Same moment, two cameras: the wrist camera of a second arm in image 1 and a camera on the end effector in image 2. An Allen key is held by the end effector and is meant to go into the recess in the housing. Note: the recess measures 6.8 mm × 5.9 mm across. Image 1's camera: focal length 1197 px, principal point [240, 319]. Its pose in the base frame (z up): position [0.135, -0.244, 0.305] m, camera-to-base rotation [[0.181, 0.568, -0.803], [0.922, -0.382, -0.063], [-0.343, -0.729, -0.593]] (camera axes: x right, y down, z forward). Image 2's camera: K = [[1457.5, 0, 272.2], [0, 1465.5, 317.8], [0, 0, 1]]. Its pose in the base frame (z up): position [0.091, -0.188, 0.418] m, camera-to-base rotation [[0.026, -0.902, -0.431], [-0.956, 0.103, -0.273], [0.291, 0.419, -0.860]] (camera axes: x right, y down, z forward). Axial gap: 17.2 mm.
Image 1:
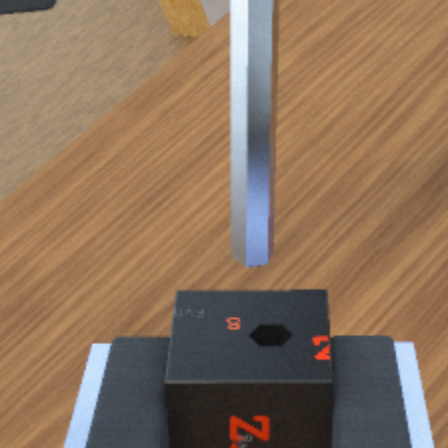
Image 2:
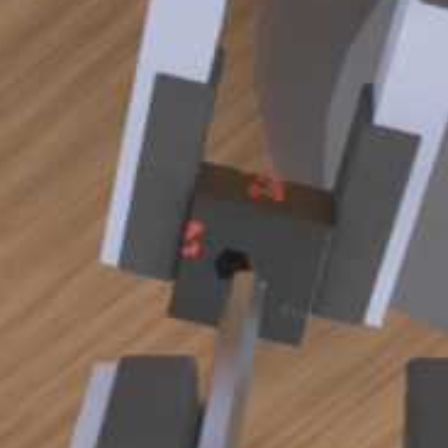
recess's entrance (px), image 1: [270, 335]

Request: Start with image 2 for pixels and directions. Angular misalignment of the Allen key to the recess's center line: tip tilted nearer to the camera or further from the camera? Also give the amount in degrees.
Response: 2.0° further
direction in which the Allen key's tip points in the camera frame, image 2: [0.05, -0.39, 0.92]

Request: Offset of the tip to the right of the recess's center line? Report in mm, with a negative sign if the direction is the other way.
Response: +2.9

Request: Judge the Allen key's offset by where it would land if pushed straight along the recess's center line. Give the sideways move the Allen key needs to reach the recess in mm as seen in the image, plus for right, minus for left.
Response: -2.9 mm

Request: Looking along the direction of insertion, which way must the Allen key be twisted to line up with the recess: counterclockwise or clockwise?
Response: clockwise

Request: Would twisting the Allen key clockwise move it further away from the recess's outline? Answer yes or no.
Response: No
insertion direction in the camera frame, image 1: [0.02, 0.81, 0.58]
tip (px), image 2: [245, 286]

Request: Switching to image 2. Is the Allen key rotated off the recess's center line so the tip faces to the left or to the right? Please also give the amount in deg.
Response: 1.4° right
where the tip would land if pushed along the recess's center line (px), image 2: [251, 245]
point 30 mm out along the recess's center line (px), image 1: [268, 162]
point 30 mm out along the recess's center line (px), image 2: [220, 341]

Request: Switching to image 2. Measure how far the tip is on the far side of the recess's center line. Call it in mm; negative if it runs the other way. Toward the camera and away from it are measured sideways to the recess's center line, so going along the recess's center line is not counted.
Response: -4.3

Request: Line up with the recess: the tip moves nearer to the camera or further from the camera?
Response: further
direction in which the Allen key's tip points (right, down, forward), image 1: [0.00, 0.79, 0.61]
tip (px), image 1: [252, 257]
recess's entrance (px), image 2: [231, 265]
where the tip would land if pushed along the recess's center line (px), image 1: [254, 353]
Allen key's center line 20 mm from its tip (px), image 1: [253, 133]
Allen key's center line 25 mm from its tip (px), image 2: [233, 349]

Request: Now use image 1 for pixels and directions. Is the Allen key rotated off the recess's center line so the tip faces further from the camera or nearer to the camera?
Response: further

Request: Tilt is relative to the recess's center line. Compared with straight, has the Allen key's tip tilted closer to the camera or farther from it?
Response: Farther from the camera.

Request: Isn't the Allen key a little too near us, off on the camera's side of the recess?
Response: Yes

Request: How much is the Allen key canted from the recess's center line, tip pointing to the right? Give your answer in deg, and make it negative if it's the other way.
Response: -1.5

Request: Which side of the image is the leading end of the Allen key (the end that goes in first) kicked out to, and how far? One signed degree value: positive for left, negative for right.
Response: 1.5°
